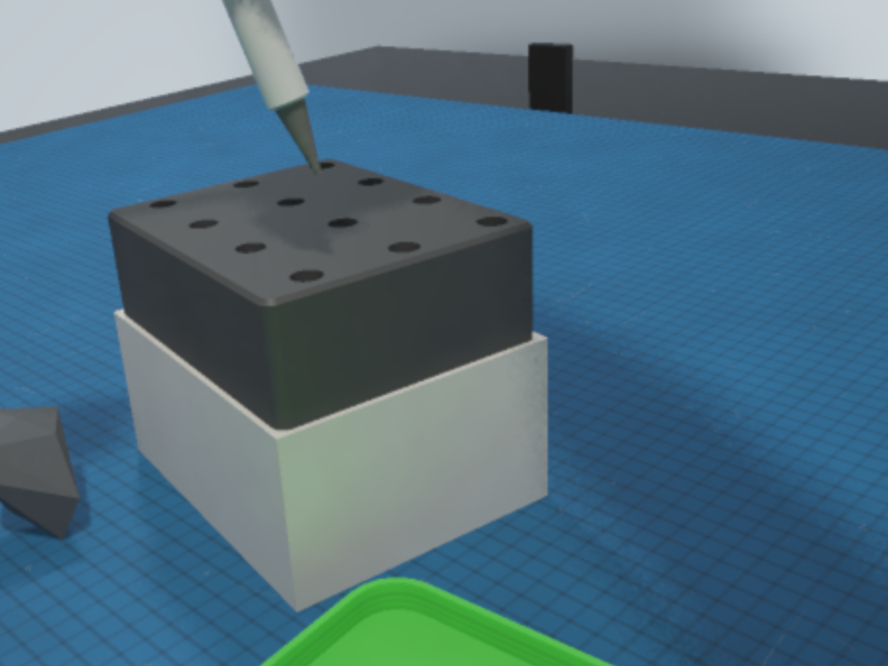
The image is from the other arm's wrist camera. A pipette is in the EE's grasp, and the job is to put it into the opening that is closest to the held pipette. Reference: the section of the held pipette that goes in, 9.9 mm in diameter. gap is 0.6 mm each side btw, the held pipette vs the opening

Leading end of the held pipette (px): (318, 173)
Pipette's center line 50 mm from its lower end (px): (252, 15)
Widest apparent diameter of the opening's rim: 35 px
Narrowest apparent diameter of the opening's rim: 12 px
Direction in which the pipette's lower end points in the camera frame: [0.38, 0.88, 0.30]
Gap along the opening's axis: 3.1 cm
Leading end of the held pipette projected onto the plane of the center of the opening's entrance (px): (327, 270)
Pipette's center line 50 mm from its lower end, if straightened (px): (303, 3)
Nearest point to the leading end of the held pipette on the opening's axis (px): (297, 178)
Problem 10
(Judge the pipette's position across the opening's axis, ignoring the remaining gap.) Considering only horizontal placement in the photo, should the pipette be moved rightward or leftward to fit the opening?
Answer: It should be moved leftward.
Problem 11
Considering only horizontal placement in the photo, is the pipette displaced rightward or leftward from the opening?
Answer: It's displaced rightward.
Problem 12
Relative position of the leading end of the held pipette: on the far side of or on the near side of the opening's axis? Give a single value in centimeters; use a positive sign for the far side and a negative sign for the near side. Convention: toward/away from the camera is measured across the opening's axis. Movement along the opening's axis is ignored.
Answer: 0.3
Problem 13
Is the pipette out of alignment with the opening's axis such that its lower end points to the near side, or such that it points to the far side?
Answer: Near side
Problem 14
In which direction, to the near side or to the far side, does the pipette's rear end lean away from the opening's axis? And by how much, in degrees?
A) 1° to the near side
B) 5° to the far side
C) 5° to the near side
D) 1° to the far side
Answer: B
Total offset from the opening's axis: 0.7 cm
